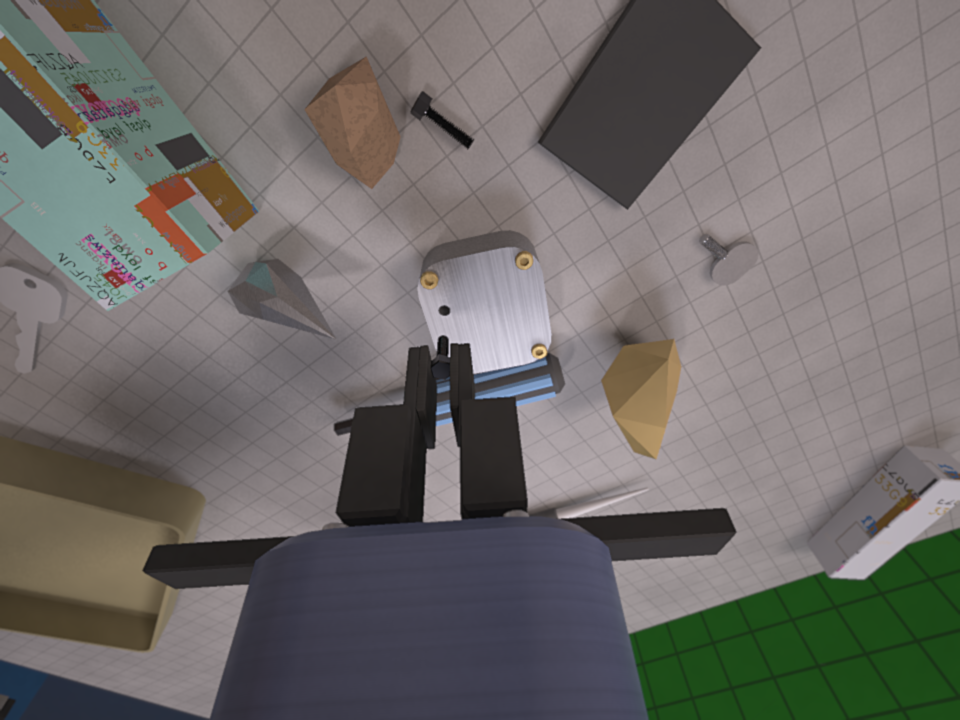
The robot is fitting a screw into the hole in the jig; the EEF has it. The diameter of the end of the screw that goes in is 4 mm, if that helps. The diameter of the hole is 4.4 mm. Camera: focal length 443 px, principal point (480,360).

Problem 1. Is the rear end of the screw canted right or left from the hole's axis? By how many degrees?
right, 1 degree
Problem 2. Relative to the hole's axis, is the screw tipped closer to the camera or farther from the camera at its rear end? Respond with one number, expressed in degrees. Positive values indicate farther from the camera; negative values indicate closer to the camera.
-6
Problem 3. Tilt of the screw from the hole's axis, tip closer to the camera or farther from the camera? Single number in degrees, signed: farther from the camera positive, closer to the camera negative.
6
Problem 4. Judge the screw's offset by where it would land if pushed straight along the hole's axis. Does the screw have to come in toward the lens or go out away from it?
in
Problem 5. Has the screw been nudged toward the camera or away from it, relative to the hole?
Away from it
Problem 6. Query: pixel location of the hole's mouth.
(444,310)
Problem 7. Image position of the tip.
(443,340)
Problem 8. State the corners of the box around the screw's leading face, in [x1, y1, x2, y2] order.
[437, 334, 449, 345]
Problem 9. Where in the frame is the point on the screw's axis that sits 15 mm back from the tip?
(442,362)
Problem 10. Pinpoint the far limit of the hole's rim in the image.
(444,316)
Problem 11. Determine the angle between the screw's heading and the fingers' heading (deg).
18 degrees
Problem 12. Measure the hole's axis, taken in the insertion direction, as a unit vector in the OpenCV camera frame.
[-0.03, -0.58, 0.81]
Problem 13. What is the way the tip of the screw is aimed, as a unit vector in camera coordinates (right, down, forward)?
[-0.05, -0.49, 0.87]
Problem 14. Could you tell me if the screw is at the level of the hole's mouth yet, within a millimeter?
no
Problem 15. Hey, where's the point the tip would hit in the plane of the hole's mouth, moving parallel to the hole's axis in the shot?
(444,318)
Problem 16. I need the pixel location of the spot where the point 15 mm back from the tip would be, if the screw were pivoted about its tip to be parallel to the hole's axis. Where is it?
(441,366)
